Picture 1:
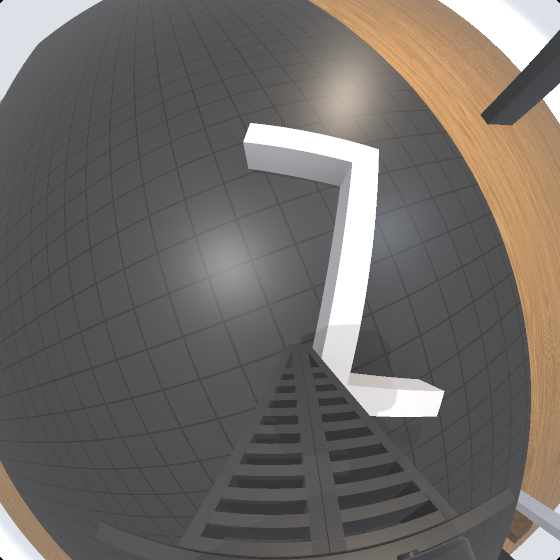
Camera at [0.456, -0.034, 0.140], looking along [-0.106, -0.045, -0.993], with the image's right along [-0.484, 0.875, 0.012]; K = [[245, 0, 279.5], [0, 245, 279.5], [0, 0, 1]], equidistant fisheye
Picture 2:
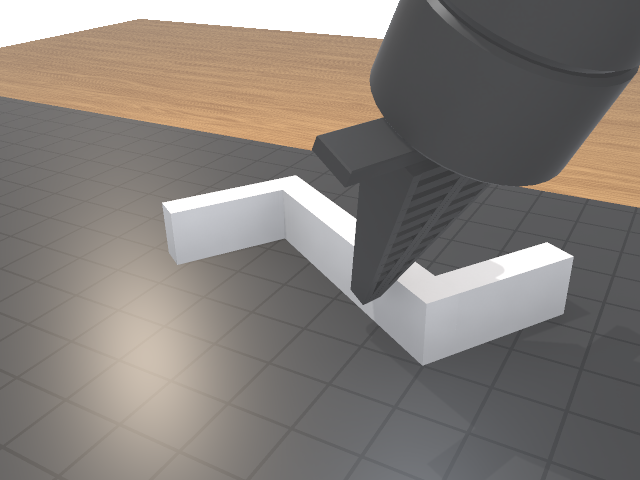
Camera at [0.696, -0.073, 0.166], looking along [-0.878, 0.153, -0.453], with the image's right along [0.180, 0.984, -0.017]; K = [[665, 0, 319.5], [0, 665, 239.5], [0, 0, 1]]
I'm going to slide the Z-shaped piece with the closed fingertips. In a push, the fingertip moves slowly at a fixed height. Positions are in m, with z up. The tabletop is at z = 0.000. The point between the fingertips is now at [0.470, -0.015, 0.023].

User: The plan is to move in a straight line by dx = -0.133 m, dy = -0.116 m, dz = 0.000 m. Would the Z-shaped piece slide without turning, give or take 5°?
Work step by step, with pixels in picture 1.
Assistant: The push goes from [298, 351] to [240, 85].
In picture 1, it goes mostly up.
The center of mass is at [346, 269]. Projected to the push's height, it's at [351, 267].
The push's line passes left of the center of mass.
Pushing up, left of the center of mass, turns it clockwise.
Answer: No.
